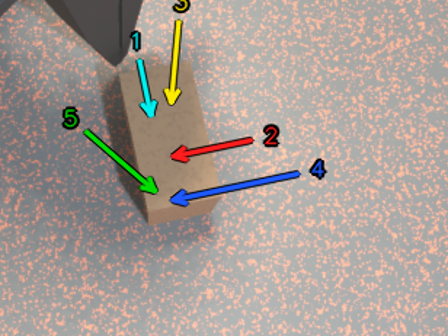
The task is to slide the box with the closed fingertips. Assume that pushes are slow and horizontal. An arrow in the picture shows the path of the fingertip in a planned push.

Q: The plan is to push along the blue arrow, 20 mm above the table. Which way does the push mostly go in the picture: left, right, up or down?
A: left

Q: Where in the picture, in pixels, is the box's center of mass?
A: [167, 148]

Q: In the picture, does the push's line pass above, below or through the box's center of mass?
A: Below it

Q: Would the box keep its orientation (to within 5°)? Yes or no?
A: No
